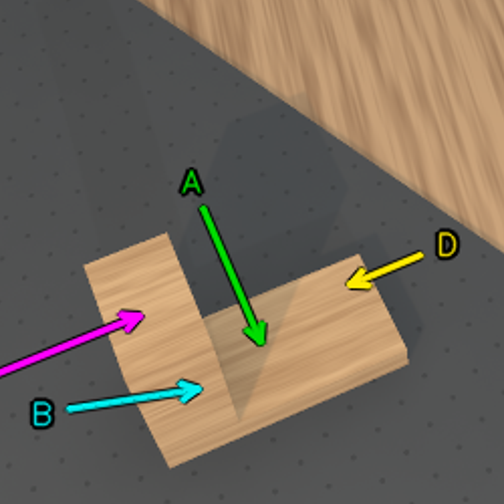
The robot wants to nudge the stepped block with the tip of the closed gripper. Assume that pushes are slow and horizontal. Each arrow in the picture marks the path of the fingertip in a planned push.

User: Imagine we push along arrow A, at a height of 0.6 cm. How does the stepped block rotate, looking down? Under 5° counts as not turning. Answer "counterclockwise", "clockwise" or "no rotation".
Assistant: clockwise
